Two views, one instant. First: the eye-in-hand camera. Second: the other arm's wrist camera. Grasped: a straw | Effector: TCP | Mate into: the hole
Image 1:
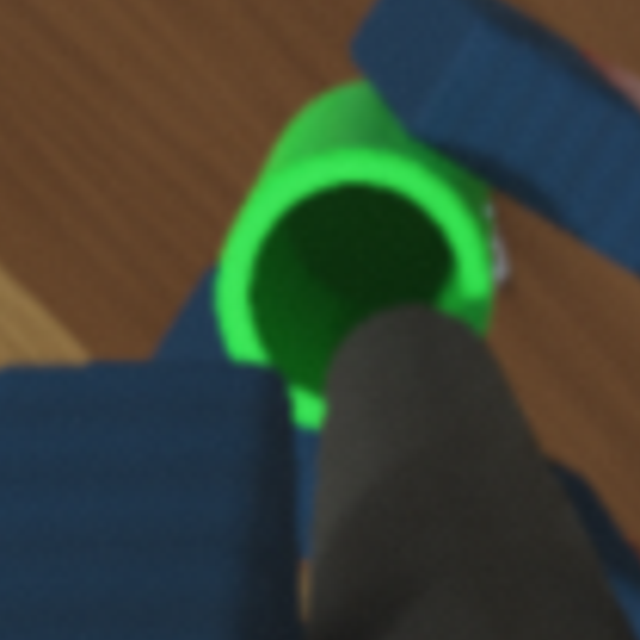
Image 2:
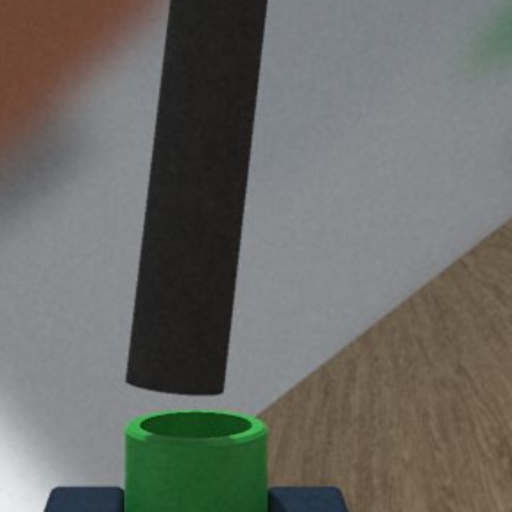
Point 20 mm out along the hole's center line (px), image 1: [337, 370]
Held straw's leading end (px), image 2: [174, 385]
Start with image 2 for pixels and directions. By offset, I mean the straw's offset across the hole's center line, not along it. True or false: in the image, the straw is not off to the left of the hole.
False
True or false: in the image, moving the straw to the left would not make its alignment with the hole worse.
False
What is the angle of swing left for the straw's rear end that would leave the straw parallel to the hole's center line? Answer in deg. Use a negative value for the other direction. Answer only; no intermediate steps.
7
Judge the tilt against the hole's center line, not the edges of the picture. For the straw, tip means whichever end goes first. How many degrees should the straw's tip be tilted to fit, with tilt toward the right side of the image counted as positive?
7°
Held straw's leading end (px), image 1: [414, 401]
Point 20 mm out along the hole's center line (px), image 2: [196, 238]
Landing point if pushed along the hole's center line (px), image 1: [416, 381]
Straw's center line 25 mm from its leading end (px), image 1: [427, 466]
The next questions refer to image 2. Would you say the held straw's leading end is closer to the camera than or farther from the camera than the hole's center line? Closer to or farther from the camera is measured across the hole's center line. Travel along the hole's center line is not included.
Closer
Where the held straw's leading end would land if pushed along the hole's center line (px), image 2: [174, 436]
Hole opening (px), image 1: [355, 292]
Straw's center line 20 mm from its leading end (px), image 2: [197, 187]
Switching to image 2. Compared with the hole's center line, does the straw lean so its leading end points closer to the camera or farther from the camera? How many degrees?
1° closer
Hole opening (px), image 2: [196, 424]
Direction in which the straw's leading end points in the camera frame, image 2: [-0.11, 0.99, -0.04]
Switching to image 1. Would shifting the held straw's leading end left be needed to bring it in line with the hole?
Yes
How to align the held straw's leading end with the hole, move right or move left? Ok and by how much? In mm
3.5 mm left
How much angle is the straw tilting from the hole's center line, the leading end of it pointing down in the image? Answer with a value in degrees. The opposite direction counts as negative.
6
